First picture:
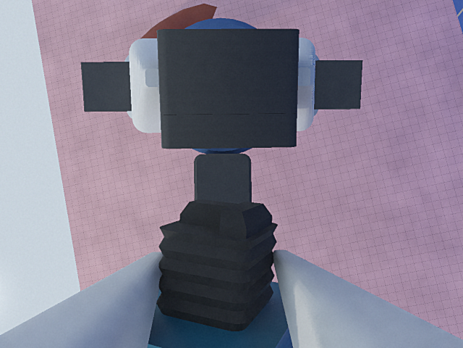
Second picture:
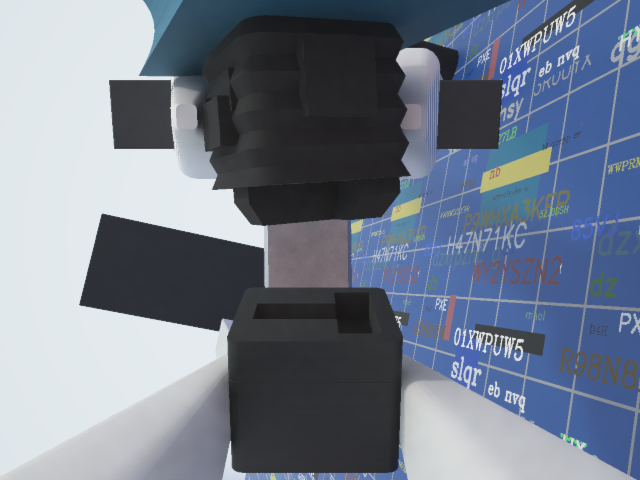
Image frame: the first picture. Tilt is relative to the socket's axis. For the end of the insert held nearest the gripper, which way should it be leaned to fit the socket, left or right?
right

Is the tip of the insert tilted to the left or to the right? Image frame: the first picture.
The tip is tilted to the right.

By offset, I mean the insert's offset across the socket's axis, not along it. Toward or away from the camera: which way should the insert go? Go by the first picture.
Toward the camera

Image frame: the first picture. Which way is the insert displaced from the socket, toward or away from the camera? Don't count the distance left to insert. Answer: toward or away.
away

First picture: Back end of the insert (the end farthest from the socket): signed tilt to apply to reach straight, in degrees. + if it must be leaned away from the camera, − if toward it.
7.5°

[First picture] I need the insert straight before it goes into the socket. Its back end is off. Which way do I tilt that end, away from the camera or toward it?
Away from the camera.

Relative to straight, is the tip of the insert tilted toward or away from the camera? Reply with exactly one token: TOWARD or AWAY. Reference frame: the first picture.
AWAY

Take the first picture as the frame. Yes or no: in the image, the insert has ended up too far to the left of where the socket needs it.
Yes

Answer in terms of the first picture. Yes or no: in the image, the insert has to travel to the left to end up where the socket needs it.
No

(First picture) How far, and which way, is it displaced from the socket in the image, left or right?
1.3 mm left
